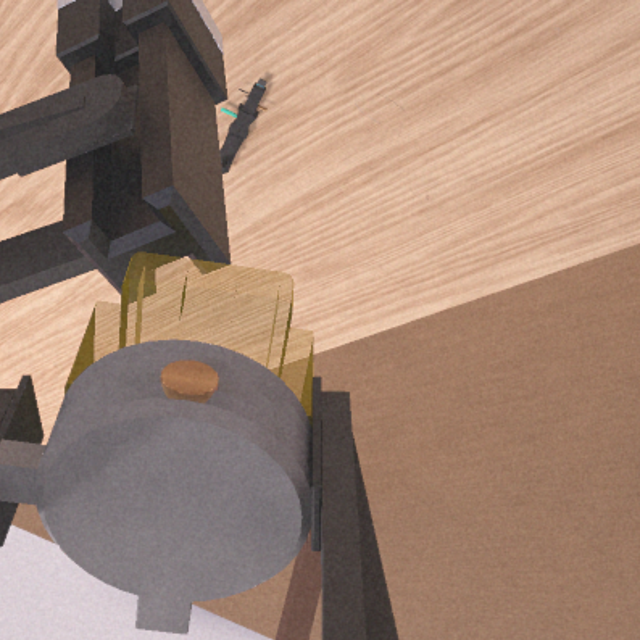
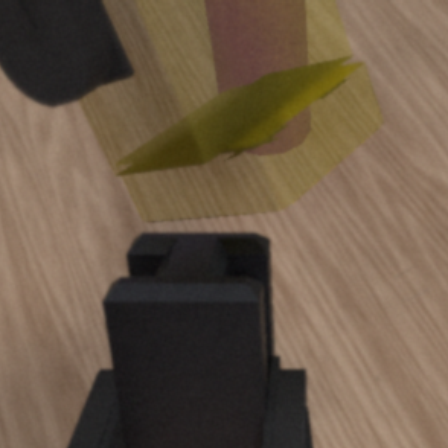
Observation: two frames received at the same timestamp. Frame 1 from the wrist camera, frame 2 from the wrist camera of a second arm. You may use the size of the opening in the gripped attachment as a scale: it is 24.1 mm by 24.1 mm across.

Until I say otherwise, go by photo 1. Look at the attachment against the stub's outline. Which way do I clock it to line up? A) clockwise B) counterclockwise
B
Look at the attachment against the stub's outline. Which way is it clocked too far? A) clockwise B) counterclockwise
A
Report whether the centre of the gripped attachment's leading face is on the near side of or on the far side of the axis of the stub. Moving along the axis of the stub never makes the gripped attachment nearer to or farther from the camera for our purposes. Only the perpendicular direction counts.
Far side
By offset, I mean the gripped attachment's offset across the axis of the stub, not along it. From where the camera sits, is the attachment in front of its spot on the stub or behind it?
behind
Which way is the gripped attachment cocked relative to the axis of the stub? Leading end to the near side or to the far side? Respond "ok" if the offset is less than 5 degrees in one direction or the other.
Far side
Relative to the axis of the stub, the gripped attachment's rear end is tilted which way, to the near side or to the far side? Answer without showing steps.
Near side
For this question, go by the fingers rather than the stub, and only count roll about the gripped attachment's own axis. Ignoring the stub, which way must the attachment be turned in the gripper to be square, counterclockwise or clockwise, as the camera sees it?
It must be turned counterclockwise in the gripper.
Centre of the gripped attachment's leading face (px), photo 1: [206, 329]
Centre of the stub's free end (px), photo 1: [149, 256]
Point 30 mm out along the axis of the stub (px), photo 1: [153, 387]
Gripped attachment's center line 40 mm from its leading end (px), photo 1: [180, 474]
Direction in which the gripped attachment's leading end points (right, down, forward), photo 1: [0.03, -0.60, 0.80]
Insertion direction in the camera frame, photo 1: [-0.11, -0.81, 0.58]
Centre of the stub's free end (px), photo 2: [191, 256]
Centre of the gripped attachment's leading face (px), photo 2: [264, 172]
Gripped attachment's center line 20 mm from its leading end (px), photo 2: [211, 41]
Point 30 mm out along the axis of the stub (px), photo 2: [171, 53]
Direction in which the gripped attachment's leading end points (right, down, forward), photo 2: [0.33, 0.81, 0.49]
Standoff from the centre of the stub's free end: 1.16 cm
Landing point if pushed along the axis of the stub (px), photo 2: [267, 243]
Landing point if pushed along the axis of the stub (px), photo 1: [202, 283]
